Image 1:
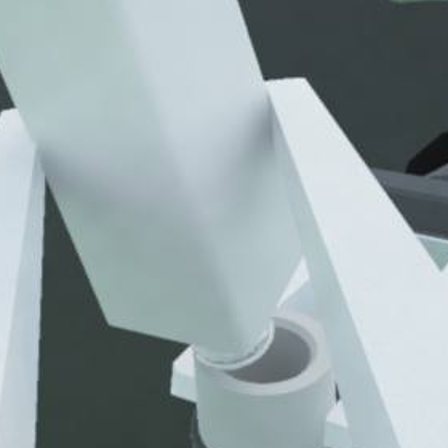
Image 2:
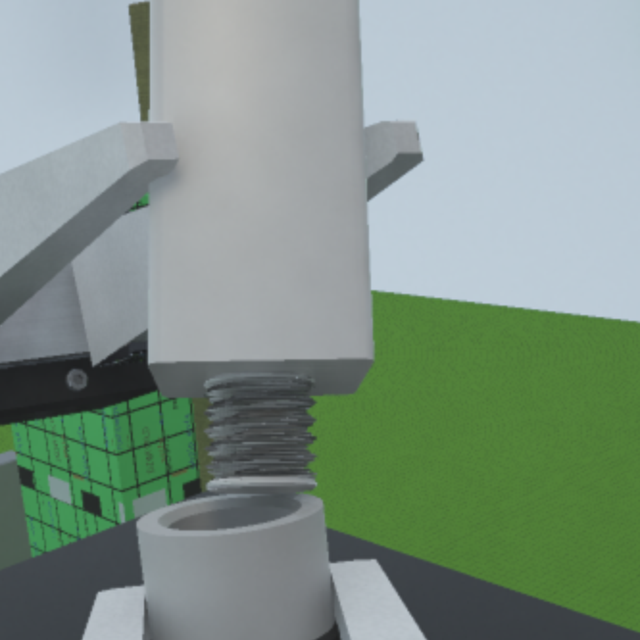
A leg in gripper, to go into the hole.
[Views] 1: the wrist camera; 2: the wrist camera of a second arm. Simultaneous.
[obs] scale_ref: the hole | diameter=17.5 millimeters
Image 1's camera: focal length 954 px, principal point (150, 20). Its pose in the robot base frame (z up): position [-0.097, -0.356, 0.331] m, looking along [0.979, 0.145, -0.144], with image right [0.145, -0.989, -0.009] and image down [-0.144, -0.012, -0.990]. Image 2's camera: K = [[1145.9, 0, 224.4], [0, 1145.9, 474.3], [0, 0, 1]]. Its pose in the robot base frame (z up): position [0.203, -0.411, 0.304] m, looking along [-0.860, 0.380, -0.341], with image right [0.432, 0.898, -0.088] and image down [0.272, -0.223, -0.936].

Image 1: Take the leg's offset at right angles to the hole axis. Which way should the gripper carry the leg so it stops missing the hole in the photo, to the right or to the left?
It should carry it to the right.

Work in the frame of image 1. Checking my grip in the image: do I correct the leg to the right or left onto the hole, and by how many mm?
Right, 5.2 mm

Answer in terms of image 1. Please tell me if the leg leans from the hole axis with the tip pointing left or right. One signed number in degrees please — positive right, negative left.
12.3

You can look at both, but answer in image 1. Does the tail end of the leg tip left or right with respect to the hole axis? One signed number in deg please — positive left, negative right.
12.3

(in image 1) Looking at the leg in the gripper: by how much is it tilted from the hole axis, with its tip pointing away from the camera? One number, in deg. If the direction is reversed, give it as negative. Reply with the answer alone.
11.0
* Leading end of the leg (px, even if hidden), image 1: (233, 337)
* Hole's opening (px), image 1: (262, 347)
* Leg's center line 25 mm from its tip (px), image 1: (195, 236)
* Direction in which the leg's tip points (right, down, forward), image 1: [0.30, 0.84, 0.44]
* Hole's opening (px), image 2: (229, 512)
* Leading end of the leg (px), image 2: (261, 490)
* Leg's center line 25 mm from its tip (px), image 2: (258, 313)
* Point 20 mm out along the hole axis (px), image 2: (212, 367)
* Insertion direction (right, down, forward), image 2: [0.11, 0.98, 0.18]
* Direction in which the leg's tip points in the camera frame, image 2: [0.01, 1.00, -0.09]
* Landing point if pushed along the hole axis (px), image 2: (263, 505)
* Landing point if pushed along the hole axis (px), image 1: (234, 347)
